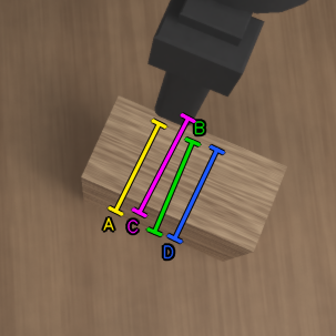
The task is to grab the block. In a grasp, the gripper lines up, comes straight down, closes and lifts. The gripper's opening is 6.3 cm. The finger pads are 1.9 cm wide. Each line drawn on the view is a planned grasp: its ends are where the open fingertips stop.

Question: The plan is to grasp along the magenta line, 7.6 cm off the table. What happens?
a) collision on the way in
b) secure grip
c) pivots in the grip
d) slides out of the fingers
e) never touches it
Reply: d
